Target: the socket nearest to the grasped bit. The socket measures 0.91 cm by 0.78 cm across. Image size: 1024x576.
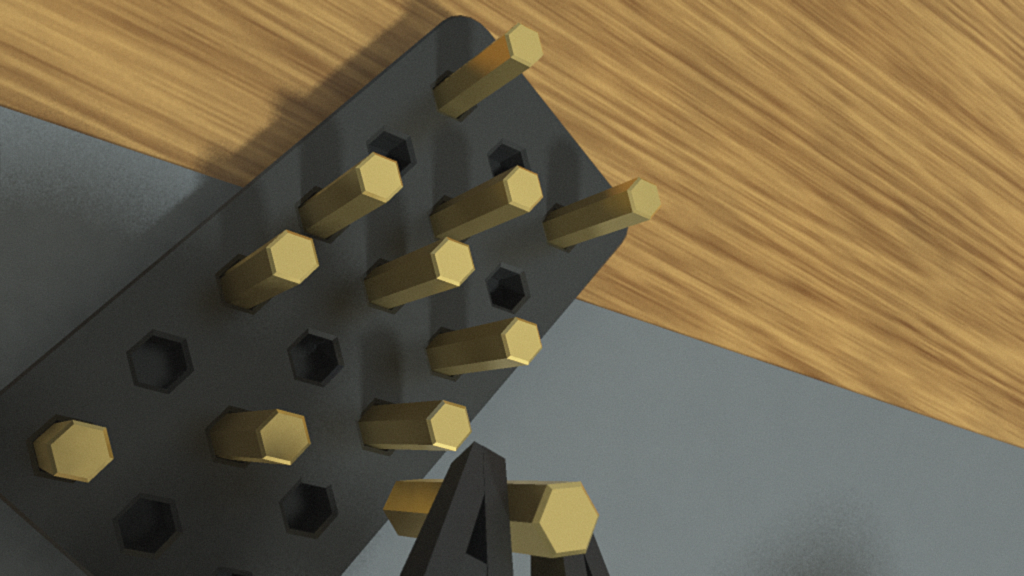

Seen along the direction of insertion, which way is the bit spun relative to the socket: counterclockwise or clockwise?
It's spun counterclockwise.

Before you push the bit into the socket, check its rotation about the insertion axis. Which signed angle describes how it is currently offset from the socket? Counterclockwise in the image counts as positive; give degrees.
+16°

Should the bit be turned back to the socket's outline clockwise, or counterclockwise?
clockwise

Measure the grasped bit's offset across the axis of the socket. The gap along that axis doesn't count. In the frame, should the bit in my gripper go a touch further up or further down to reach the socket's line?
down

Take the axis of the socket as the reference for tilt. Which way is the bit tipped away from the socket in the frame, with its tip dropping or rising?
dropping
